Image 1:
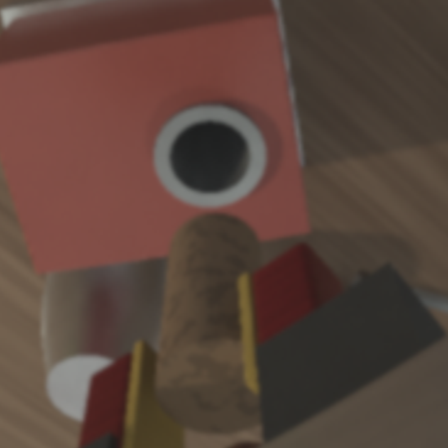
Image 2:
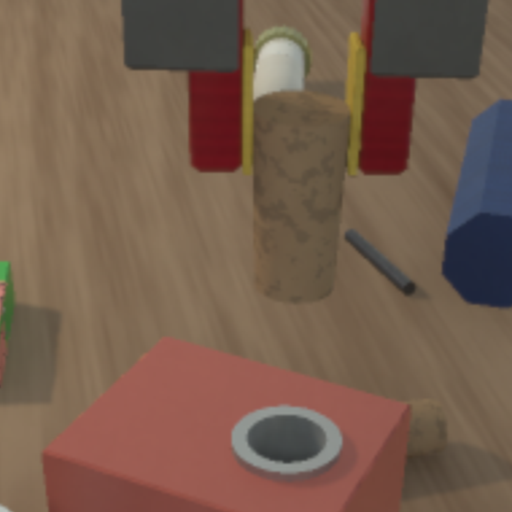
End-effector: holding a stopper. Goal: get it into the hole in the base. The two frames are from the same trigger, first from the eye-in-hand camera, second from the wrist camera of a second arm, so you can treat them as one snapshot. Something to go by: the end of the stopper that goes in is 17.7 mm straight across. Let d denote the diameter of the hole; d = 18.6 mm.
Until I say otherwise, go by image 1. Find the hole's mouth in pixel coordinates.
[210, 157]
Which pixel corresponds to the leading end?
[215, 251]
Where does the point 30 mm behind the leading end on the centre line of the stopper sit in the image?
[219, 355]
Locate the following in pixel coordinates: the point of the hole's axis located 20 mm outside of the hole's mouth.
[211, 199]
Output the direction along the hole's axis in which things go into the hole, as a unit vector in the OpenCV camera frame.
[-0.01, -0.34, 0.94]
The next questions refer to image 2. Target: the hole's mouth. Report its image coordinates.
[286, 438]
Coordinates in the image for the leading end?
[294, 283]
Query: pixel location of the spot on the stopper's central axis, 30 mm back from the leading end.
[299, 147]
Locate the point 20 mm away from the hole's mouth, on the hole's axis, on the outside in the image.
[289, 365]
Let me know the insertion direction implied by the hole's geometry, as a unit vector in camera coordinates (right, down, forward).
[-0.06, 0.80, 0.59]
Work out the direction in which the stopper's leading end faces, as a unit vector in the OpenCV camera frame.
[-0.06, 0.80, 0.59]
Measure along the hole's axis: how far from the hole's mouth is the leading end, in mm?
40.5 mm
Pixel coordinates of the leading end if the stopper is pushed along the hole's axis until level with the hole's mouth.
[288, 438]
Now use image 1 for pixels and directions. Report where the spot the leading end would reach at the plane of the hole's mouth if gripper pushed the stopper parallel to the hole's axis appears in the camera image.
[211, 157]
